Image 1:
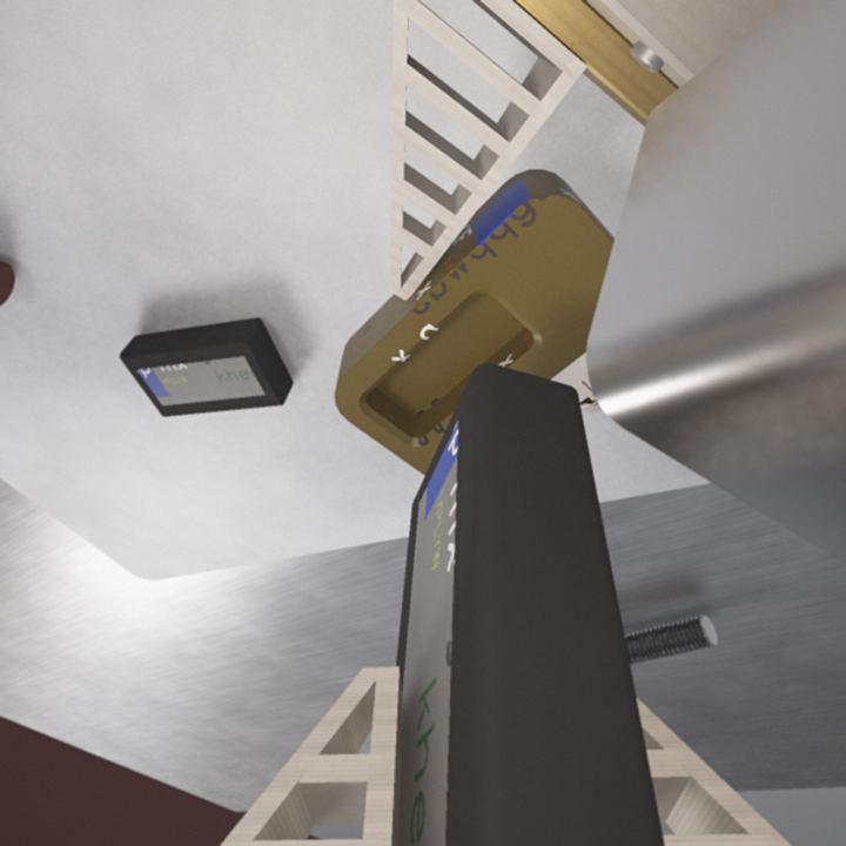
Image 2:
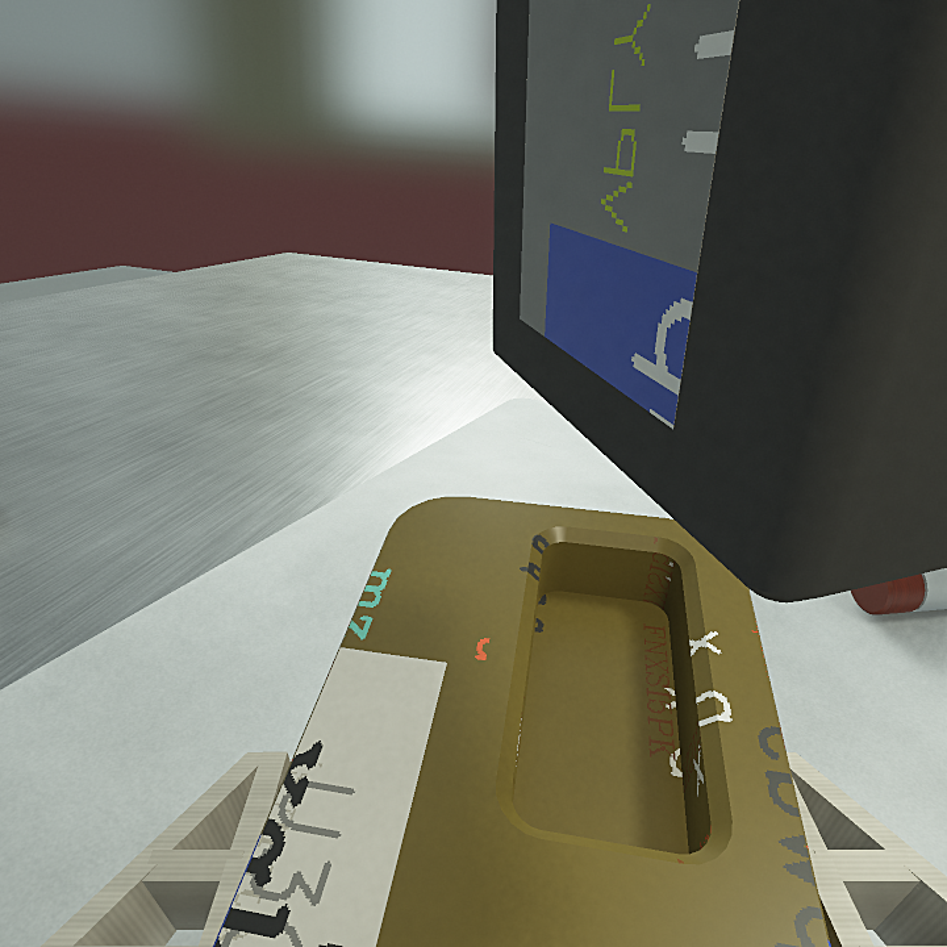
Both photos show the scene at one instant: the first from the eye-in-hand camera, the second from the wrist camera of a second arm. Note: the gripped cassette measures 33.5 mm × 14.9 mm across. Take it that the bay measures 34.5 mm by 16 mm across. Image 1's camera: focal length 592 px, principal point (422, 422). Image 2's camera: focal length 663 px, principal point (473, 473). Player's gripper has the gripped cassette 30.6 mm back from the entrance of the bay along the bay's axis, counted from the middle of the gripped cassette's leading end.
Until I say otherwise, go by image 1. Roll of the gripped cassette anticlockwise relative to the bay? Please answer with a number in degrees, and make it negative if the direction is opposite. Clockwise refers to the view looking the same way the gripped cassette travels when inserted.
27
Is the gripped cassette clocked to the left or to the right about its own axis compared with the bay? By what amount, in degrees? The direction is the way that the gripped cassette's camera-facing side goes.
27° left
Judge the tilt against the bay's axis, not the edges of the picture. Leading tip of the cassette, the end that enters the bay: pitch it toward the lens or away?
Away
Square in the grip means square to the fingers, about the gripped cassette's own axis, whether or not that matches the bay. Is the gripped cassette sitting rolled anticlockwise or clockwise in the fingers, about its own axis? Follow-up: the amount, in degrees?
18° clockwise
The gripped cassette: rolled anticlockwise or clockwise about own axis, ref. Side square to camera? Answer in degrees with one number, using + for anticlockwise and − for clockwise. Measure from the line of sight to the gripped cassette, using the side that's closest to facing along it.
-21
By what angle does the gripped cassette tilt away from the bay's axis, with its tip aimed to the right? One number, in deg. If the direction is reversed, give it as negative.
5
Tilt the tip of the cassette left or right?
Left
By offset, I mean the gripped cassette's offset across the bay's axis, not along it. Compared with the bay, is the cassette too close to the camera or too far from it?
Too close
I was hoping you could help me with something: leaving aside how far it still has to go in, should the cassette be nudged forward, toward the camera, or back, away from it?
back
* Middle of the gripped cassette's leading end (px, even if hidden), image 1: (486, 452)
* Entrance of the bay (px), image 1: (447, 375)
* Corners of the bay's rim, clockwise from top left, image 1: (360, 404), (484, 290), (541, 344), (416, 445)
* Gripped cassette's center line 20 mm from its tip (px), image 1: (488, 567)
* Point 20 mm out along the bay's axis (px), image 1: (451, 438)
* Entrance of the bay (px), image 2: (611, 654)
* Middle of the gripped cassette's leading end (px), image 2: (685, 428)
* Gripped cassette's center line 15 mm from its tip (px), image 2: (729, 158)
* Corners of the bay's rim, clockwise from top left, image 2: (544, 531), (681, 546), (719, 852), (507, 815)
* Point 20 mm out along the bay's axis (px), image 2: (643, 491)
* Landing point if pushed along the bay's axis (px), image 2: (619, 722)
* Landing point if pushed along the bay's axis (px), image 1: (472, 349)
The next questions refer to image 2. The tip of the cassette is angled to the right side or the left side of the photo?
It is angled to the right side.
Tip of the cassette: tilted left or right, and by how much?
Right by 3°
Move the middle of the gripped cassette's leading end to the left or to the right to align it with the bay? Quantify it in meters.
0.0019 m left
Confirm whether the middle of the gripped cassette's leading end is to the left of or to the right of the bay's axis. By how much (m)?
0.0019 m right
